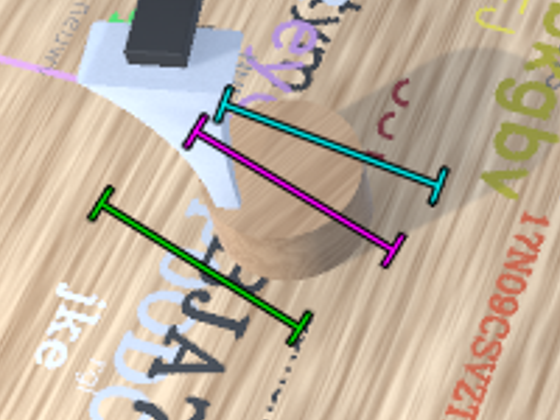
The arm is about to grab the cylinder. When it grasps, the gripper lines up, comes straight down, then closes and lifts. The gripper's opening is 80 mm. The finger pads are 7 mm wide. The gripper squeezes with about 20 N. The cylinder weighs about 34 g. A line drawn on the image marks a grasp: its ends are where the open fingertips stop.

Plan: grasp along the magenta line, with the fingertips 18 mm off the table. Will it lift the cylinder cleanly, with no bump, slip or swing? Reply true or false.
true
